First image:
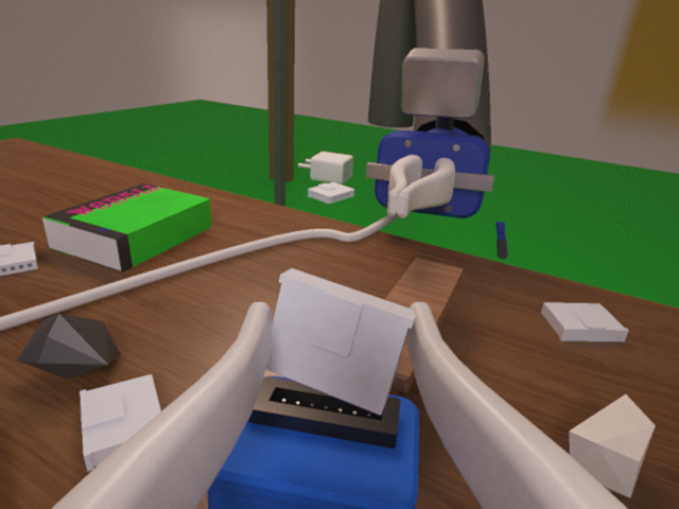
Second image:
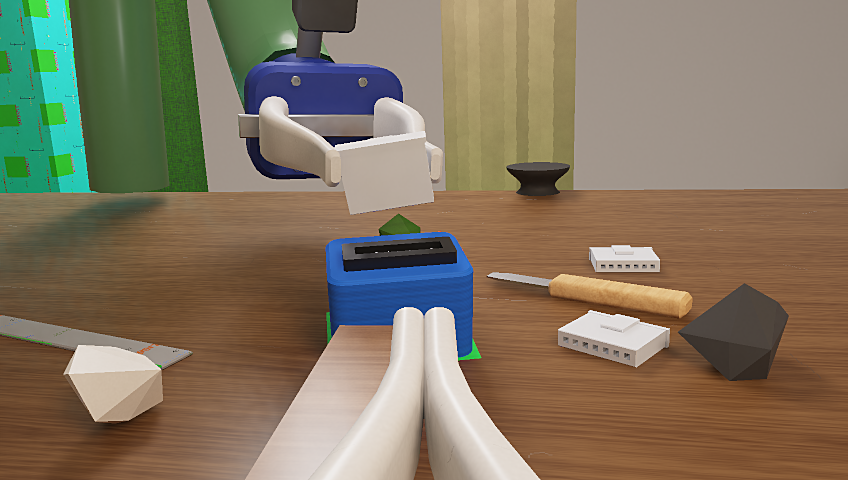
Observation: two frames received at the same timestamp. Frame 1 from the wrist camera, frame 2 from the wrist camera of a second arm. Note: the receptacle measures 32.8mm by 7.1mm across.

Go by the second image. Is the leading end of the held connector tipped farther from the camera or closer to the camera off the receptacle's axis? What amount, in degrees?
farther, 6°

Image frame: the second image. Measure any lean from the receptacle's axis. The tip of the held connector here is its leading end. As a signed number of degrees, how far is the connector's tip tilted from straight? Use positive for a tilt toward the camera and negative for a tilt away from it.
-6°

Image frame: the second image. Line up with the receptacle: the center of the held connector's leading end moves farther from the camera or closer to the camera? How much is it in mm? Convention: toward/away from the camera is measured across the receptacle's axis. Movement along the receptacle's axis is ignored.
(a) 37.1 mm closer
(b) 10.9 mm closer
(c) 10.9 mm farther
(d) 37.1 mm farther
b

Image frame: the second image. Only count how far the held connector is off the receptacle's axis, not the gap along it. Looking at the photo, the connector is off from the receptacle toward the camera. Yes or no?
No

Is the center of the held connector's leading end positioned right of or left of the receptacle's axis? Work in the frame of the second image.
left

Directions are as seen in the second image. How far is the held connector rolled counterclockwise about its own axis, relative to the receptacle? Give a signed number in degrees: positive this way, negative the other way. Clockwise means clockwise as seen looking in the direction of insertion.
-8

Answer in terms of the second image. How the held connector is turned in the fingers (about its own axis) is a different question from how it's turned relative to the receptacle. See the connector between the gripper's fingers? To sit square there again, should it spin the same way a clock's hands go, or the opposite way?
It should spin the opposite way to a clock's hands, by 17°.

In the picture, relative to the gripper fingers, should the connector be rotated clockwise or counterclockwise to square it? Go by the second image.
It should be rotated counterclockwise.
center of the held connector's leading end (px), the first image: (323, 385)
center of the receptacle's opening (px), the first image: (326, 403)
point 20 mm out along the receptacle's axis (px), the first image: (331, 341)
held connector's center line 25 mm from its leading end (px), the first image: (347, 297)
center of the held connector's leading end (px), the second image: (392, 205)
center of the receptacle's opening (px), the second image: (398, 247)
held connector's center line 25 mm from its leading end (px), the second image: (380, 144)
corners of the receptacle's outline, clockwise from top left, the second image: (354, 247), (439, 241), (443, 247), (355, 254)
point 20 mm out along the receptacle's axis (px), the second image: (396, 196)
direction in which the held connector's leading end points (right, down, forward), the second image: [0.16, 0.88, 0.46]
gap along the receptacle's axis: 13.3 mm
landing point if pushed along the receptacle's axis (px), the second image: (393, 237)
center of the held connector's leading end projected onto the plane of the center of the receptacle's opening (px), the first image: (320, 428)

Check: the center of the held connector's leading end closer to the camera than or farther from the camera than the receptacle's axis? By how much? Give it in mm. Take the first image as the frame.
closer, 10.9 mm

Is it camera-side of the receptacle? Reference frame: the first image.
Yes.

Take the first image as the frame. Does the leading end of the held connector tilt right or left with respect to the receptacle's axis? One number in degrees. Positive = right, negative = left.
-10
